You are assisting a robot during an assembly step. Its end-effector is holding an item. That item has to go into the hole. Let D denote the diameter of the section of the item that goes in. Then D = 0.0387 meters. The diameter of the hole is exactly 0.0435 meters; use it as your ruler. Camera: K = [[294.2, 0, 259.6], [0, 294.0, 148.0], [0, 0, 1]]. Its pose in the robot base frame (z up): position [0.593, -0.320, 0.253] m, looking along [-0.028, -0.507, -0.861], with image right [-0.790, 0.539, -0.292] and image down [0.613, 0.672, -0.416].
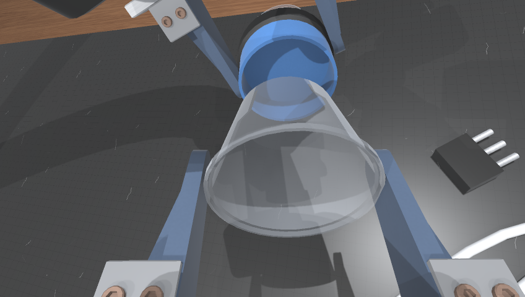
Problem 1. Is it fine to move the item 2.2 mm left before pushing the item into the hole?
No. That move goes the wrong way. Shift the item 2.2 mm right. Then push it straight in.
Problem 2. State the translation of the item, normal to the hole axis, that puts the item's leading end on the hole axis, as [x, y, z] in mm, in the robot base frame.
[-1.8, 1.2, -0.8]
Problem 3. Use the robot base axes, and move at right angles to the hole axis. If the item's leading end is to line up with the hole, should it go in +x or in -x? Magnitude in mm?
1.8 mm -x
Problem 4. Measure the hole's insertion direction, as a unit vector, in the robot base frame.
[-0.46, -0.83, -0.31]
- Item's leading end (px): [286, 117]
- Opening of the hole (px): [287, 83]
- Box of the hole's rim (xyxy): [241, 39, 334, 118]
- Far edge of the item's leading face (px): [289, 150]
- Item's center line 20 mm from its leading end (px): [289, 152]
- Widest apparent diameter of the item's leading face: 95 px
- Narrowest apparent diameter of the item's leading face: 73 px
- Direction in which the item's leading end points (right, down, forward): [0.01, -0.71, 0.70]
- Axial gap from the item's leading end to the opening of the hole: 25.5 mm
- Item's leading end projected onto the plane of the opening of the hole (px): [282, 83]
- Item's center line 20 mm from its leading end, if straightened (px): [289, 152]
